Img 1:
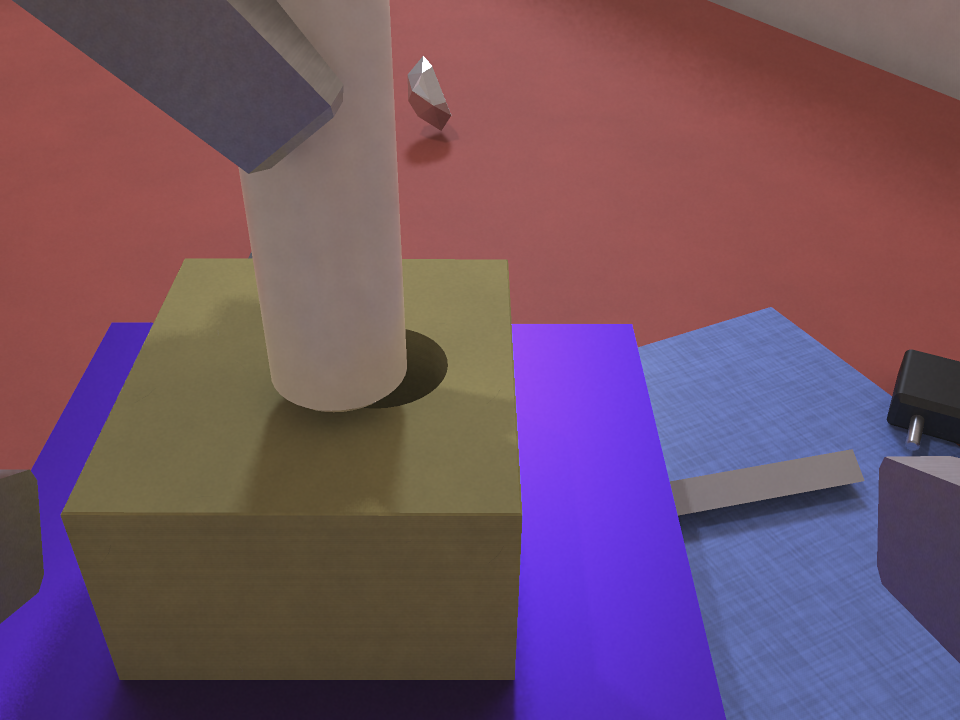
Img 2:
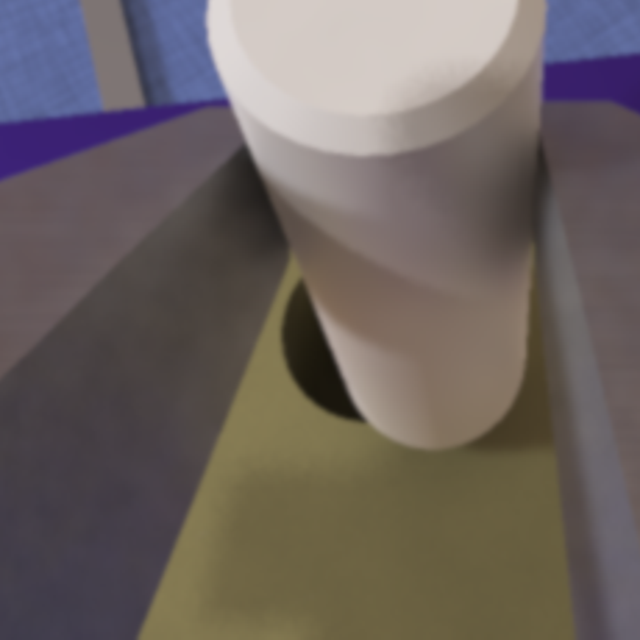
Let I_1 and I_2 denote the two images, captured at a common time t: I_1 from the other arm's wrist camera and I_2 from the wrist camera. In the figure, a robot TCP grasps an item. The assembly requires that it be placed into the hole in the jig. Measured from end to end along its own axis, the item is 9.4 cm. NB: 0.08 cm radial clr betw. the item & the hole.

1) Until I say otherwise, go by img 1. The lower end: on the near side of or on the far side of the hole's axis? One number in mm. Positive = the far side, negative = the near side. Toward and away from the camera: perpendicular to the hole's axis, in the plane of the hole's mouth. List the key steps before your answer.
Img 1: lower end at (340, 376), hole at (380, 365)
Img 2: lower end at (434, 357), hole at (372, 327)
Let g be the gap along the axis, d the offset away from img 1's camera, and s the offset to the right in img 1
s ≈ -7.6 mm
In img 1 it looks -1.5 mm out along the axis: 0.8 g + 0.6 d + 0.02 s = -1.5
In img 2 it looks 7.0 mm across the axis (right is positive): -1.0 d + 0.07 s = 7.0
Solving: g = 4.0 mm, d = -7.5 mm
Answer: -7.5
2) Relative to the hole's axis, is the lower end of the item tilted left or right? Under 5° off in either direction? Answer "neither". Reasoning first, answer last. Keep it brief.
Lower end at (340, 376)
50 mm back along its center line: (314, 115)
If it were straight, that would be at (314, 115)
The difference has a component of 0.0 px right
At about 6.64 px/mm, that's 0.0 / 6.64 = 0.0 mm
Its top leans asin(0.0 / 50) = 0° that way
Answer: neither
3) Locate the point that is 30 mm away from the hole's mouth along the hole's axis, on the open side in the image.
(370, 227)
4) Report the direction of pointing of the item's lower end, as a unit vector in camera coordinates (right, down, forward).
[-0.01, 0.81, 0.59]
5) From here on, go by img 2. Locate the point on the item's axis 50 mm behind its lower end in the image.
(412, 218)
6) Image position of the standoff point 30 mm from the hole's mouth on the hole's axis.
(350, 251)
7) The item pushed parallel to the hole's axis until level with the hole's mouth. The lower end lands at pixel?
(436, 365)
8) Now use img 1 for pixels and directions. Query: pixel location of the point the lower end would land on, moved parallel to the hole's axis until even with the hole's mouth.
(341, 392)
